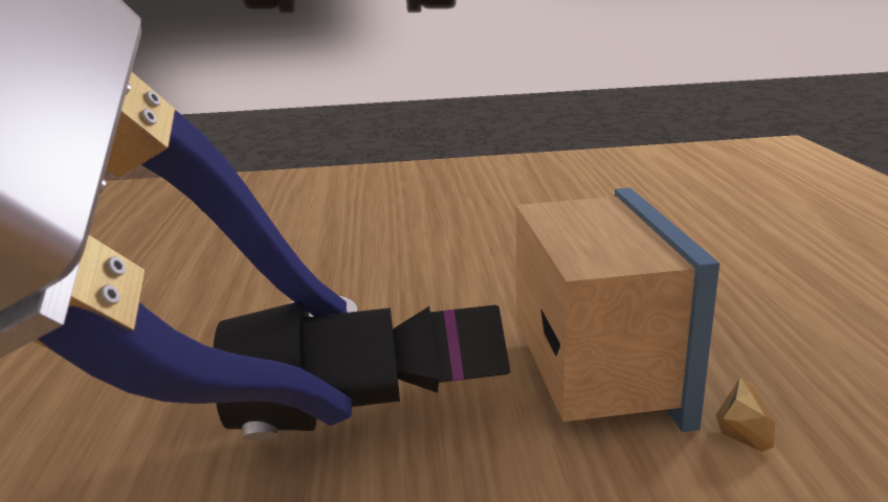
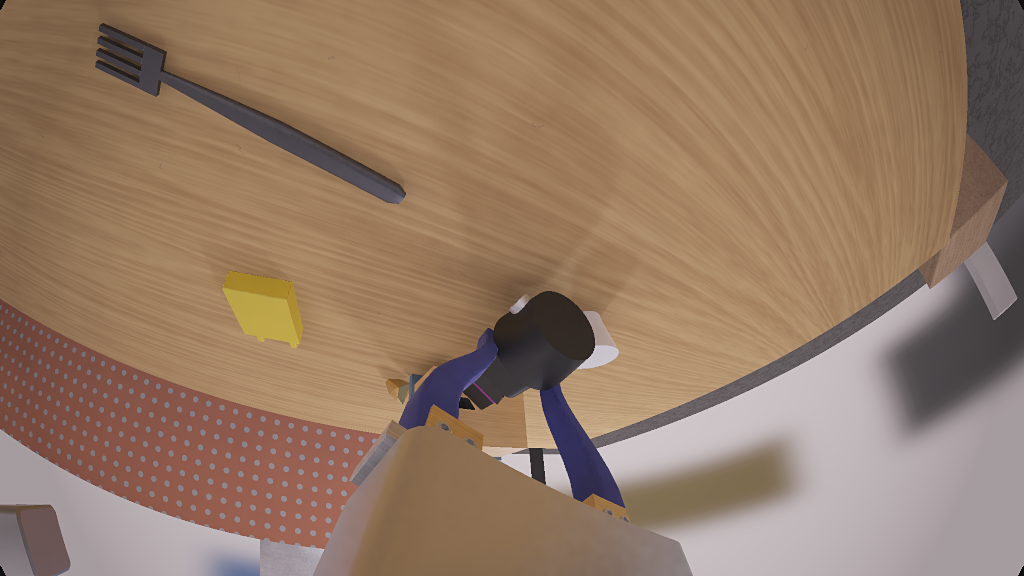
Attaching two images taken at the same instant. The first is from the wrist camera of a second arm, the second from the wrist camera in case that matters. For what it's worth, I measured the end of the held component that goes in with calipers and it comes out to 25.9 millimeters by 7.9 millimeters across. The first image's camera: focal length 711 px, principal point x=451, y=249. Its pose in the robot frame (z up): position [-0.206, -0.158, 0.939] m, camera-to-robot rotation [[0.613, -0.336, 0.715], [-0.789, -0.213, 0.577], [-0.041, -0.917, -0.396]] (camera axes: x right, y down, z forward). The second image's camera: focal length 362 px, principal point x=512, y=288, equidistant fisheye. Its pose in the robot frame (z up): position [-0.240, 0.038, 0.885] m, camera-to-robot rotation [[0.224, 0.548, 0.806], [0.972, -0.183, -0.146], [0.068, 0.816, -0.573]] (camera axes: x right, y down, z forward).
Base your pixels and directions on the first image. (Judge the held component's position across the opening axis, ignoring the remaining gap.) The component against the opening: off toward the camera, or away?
away

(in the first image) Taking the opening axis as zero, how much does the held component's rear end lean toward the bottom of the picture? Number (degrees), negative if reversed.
0

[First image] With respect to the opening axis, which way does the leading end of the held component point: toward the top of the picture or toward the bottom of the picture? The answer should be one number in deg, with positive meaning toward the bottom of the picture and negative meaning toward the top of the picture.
0

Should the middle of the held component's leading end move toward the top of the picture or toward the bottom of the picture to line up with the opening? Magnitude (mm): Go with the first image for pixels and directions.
0.6 mm up

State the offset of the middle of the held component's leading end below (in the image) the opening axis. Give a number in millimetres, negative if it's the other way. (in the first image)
0.6

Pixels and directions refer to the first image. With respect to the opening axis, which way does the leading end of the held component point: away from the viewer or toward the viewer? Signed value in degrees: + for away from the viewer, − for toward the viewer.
-1

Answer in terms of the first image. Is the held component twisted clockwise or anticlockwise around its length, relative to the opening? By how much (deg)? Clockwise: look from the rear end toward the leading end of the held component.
40° clockwise
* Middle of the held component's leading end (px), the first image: x=503, y=341
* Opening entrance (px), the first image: x=549, y=335
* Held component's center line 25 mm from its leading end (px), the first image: x=433, y=349
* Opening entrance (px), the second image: x=457, y=402
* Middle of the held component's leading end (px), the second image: x=470, y=393
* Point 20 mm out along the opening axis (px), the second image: x=470, y=393
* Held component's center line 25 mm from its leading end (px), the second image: x=489, y=380
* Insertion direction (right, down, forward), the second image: [-0.52, 0.52, 0.68]
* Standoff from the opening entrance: 16.2 mm
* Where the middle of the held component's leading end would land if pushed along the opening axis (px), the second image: x=460, y=399
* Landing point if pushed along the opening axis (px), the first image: x=548, y=336

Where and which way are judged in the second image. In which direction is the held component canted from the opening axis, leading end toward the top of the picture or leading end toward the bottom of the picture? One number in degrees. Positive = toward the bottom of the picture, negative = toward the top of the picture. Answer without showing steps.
1

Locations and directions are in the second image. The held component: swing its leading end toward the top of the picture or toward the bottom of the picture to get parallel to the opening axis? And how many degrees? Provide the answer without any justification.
1° up

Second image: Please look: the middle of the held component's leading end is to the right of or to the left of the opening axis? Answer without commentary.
Right

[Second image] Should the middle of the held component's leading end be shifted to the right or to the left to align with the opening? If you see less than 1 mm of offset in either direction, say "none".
Left
